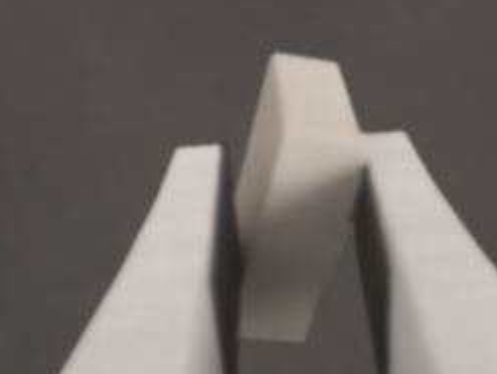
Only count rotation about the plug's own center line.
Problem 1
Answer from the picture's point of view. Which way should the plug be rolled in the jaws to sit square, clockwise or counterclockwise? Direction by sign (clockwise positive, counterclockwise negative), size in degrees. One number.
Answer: -17
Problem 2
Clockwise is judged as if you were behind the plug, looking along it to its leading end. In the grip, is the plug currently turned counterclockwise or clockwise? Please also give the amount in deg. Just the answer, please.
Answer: Clockwise, 17°
